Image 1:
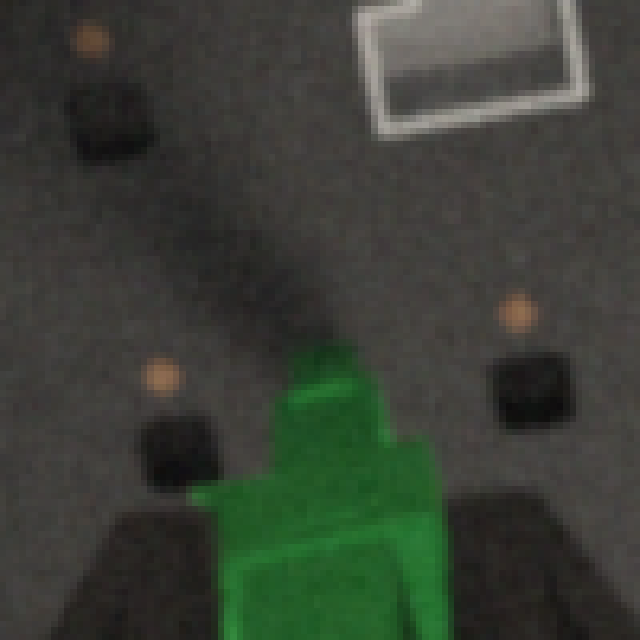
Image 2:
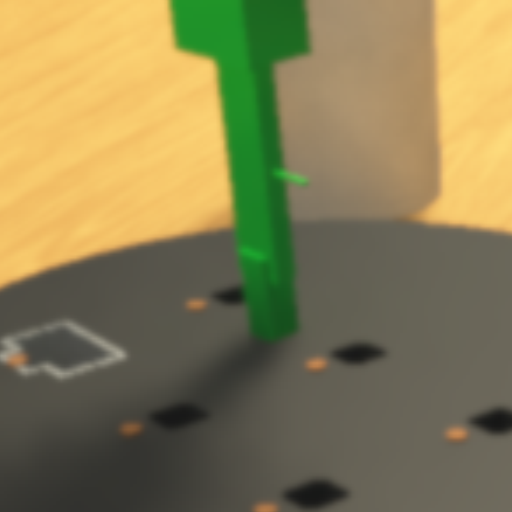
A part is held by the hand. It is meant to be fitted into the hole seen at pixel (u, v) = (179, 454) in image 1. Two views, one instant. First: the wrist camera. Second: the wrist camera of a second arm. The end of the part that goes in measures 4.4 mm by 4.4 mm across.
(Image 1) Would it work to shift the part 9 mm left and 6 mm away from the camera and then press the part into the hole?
No. Twist the part 4° clockwise, as seen from its tail end. Then make that move, and guide it straight in.
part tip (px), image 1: (329, 376)
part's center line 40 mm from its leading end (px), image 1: (334, 584)
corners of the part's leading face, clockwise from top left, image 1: (287, 352), (354, 336), (371, 400), (304, 416)
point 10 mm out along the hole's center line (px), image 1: (173, 507)
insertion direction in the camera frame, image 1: [0.06, -0.25, 0.97]
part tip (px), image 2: (274, 332)
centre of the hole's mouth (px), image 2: (358, 353)
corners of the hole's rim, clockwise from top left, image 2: (325, 352), (362, 340), (391, 353), (353, 366)
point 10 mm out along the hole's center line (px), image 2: (352, 265)
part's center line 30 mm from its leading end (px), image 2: (243, 63)
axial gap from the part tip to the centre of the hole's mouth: 0 mm
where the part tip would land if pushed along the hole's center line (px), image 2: (275, 334)
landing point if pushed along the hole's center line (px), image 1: (329, 375)
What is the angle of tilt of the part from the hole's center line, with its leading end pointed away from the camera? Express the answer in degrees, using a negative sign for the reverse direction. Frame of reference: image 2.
1
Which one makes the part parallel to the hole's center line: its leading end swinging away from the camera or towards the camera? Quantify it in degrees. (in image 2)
towards, 1°
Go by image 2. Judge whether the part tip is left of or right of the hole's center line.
left
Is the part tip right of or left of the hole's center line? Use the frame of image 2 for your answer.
left
